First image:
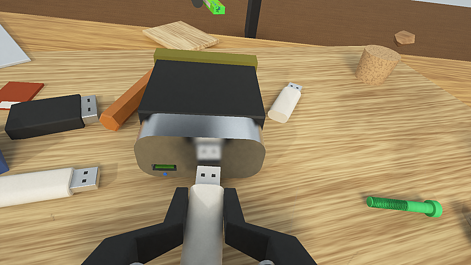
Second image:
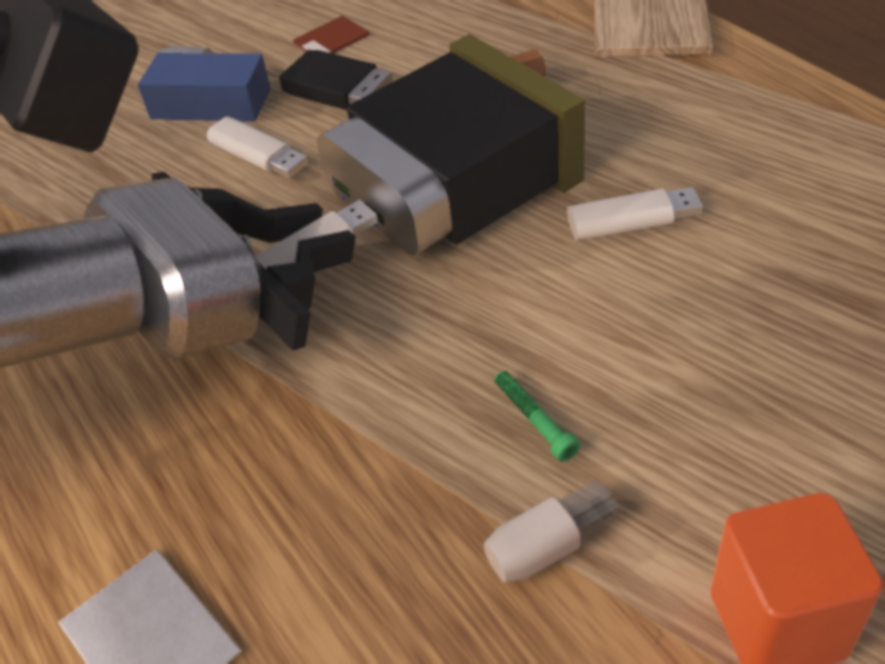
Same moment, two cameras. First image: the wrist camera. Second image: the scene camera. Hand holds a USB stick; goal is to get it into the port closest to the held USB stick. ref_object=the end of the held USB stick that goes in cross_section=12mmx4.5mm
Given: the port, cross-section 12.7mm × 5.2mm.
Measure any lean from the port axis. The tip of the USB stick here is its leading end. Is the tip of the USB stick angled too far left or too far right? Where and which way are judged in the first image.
Too far right
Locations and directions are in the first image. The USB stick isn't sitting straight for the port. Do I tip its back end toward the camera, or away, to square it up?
Toward
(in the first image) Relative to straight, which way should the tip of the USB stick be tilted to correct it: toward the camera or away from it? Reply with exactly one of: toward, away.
away
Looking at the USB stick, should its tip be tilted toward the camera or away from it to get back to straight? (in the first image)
away
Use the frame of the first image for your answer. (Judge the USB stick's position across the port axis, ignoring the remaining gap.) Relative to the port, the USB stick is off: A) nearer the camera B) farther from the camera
A
